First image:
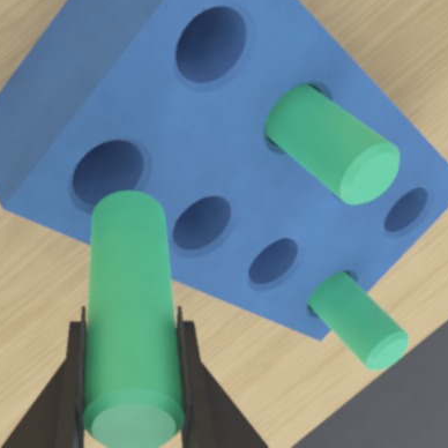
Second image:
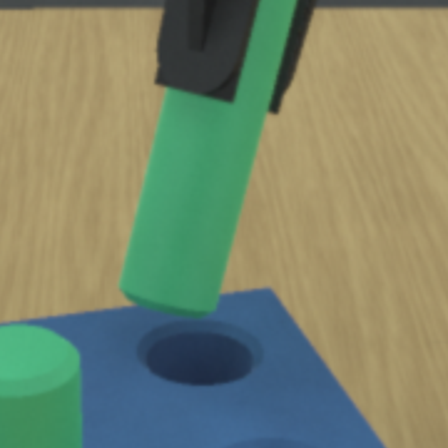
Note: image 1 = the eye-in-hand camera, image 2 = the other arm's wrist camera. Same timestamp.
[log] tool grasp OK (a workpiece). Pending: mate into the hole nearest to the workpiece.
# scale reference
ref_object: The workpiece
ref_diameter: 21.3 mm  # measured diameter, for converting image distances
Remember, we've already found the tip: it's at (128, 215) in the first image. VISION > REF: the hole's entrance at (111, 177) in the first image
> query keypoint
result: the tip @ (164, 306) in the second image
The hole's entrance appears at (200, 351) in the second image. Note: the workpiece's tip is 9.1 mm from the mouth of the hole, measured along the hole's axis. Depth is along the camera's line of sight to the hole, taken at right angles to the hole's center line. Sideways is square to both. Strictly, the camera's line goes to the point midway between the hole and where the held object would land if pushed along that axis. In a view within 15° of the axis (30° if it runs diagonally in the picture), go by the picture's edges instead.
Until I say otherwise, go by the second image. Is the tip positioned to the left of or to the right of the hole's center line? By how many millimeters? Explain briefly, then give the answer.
Tip at (164, 306), hole at (200, 351)
Gap along the axis ≈ 9.1 mm
Pushed straight in, it lands at (164, 343)
Its miss has a component of 36.0 px to the left
Scale that way ≈ 4.66 px/mm
Offset = 36.0 / 4.66 = 7.7 mm
=> 7.7 mm left

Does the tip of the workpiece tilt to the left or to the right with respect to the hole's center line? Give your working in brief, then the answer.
Tip at (164, 306)
30 mm back along its center line: (199, 167)
If it were straight, that would be at (166, 175)
The difference has a component of 33.1 px to the right
At about 4.92 px/mm, that's 33.1 / 4.92 = 6.7 mm
Its tail end leans asin(6.7 / 30) = 13° that way, so its tip points to the left
=> Left

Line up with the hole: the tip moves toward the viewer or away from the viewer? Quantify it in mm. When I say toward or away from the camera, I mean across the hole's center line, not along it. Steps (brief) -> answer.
The second image: tip at (164, 306), hole at (200, 351)
The first image: tip at (128, 215), hole at (111, 177)
Let g be the gap along the axis, d the offset away from the second image's camera, and s the offset to the right in the second image
s ≈ -7.7 mm
In the second image it looks 9.3 mm out along the axis: 0.85 g + 0.52 d + 0.01 s = 9.3
In the first image it looks -2.8 mm across the axis (right is positive): -1.0 d - 0.03 s = -2.8
Solving: g = 9.2 mm, d = 3.0 mm
=> 3.0 mm toward

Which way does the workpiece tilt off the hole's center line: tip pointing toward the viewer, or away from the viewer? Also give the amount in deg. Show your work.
If it were straight, the workpiece would be seen about 60° from end-on
It's seen about 82° from end-on
Its tail end leans 82 - 60 = 22° away from the viewer, so its tip points toward the viewer
=> 22° toward
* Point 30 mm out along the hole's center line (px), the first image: (158, 239)
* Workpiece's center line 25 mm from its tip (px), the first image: (129, 276)
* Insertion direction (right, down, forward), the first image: [-0.42, -0.54, 0.73]
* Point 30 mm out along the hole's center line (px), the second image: (203, 224)
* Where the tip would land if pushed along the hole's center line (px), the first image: (115, 197)

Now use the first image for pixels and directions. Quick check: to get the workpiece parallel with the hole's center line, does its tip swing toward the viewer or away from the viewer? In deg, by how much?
13° toward

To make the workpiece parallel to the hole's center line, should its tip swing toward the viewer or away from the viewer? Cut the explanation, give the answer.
Toward
